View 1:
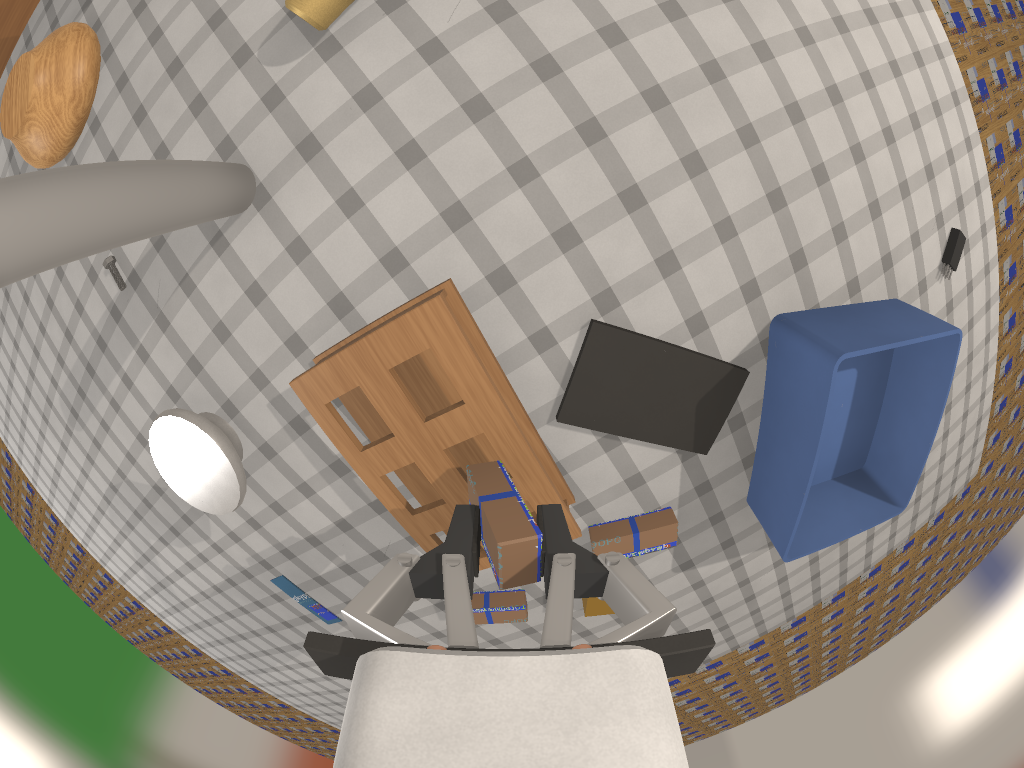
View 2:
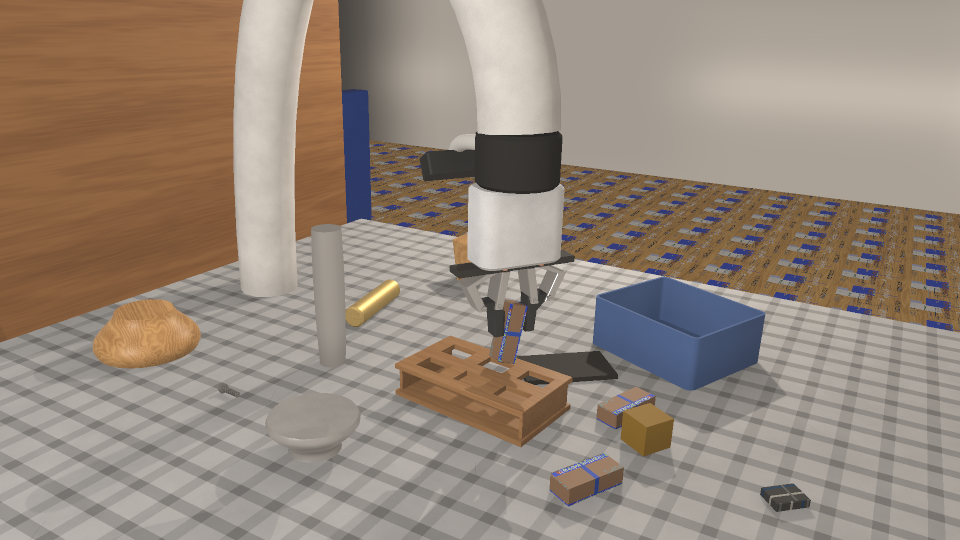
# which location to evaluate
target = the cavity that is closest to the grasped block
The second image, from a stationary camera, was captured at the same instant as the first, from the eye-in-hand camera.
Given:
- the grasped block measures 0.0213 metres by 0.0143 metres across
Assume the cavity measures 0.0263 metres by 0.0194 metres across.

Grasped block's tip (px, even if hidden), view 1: (484, 483)
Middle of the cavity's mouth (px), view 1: (478, 464)
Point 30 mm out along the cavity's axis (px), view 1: (474, 512)
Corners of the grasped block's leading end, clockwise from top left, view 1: (467, 465), (498, 461), (499, 500), (470, 505)
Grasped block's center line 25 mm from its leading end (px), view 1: (499, 518)
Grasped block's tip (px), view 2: (501, 359)
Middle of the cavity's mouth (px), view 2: (496, 364)
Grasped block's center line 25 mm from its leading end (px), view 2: (507, 331)
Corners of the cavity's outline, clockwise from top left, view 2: (477, 364), (490, 356), (514, 365), (501, 373)
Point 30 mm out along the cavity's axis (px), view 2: (497, 333)
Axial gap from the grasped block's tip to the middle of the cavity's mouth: 6.7 mm
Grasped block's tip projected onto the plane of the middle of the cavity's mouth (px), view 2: (501, 366)
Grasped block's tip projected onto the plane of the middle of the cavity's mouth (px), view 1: (485, 474)

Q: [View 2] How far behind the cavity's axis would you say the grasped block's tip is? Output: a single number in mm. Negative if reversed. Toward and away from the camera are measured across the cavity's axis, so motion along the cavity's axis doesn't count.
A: -3.4

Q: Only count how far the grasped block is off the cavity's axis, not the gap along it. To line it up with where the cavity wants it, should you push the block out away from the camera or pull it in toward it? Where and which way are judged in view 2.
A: Push out

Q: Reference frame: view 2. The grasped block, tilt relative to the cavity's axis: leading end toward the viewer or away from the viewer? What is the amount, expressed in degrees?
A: 14° toward

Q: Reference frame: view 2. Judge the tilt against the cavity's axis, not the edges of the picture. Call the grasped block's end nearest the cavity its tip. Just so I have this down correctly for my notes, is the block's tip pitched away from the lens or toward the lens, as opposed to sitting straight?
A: Toward

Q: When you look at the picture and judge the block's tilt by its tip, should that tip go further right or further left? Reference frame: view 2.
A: The tip should go further right.

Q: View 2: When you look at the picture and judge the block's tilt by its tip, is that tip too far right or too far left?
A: The tip is too far left.

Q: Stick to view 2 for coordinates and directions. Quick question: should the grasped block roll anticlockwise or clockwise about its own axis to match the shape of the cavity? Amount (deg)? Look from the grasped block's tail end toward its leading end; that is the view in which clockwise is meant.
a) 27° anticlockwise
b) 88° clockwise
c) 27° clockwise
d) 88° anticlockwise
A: a
